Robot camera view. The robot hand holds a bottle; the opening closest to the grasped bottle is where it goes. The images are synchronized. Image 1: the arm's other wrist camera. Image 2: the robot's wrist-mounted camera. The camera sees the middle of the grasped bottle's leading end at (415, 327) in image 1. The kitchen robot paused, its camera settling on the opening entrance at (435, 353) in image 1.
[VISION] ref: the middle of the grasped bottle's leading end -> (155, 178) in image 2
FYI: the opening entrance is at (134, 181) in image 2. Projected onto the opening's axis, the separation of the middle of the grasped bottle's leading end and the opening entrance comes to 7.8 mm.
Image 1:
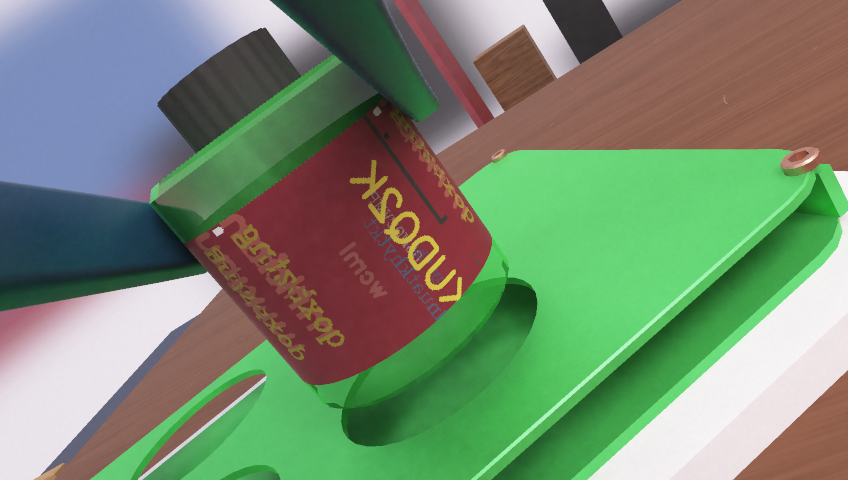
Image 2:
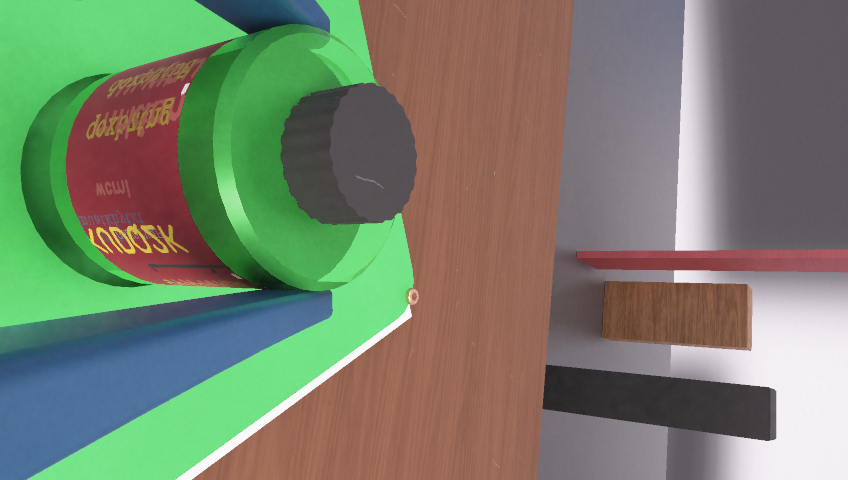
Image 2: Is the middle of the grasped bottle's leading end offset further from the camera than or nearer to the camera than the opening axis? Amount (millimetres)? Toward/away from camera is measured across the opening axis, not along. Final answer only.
0.7 mm further

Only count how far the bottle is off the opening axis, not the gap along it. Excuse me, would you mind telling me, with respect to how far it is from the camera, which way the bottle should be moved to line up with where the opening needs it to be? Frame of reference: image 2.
Nearer the camera

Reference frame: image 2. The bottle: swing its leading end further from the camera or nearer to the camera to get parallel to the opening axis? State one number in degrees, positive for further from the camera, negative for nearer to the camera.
0

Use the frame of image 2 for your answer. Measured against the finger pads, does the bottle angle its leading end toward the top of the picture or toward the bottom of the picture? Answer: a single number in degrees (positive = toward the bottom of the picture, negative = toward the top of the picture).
0
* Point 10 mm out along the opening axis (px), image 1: (410, 321)
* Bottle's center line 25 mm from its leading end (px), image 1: (349, 242)
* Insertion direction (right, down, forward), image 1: [0.57, 0.77, 0.27]
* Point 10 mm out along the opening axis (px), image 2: (158, 178)
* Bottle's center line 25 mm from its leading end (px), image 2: (220, 171)
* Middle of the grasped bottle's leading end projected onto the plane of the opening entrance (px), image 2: (137, 180)
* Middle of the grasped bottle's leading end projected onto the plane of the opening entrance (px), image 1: (434, 352)
